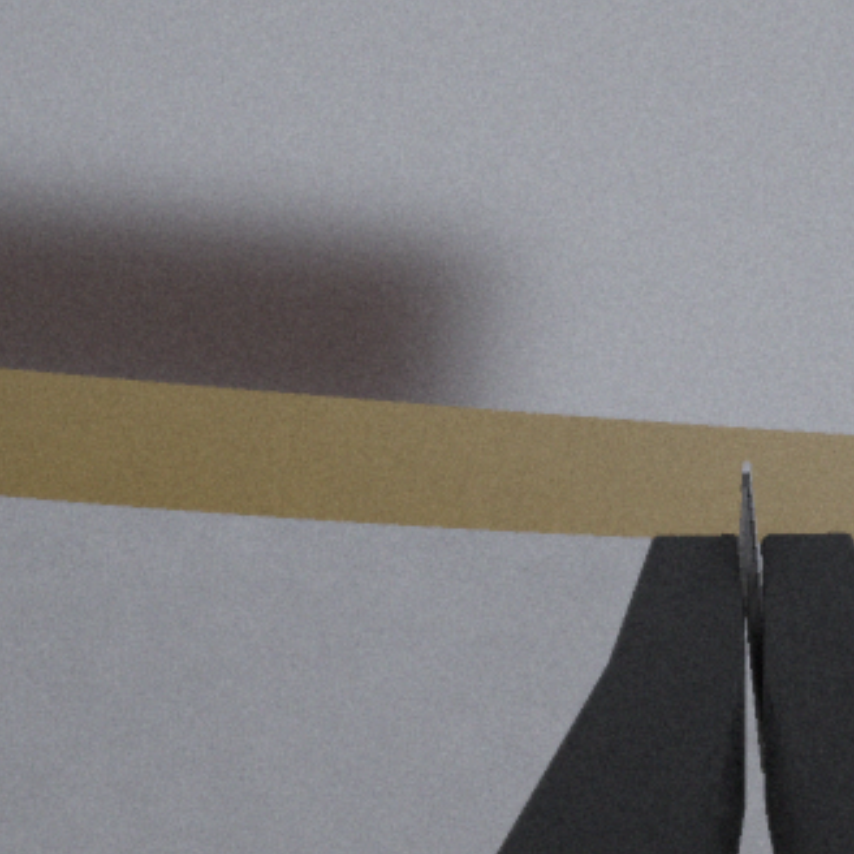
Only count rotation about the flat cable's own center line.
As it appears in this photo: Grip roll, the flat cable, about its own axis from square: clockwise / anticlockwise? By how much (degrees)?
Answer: Anticlockwise, 5°
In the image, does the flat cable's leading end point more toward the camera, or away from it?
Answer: Away
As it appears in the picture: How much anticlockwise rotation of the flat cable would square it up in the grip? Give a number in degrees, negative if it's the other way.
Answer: -5
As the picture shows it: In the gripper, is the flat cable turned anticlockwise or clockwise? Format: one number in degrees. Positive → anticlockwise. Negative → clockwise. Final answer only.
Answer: 5
